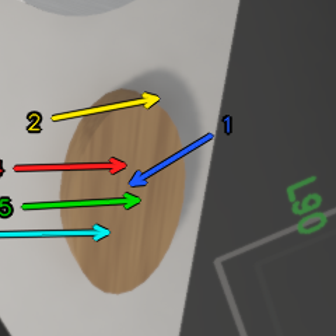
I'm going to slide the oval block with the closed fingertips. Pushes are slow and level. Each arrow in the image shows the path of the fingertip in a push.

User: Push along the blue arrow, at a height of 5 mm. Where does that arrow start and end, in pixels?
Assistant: From (210, 135) to (132, 183)

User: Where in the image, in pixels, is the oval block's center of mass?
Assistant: (119, 196)

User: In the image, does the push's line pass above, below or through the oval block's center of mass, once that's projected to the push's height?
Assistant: Through it

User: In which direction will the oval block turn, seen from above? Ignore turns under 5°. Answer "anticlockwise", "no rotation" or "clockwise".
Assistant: no rotation
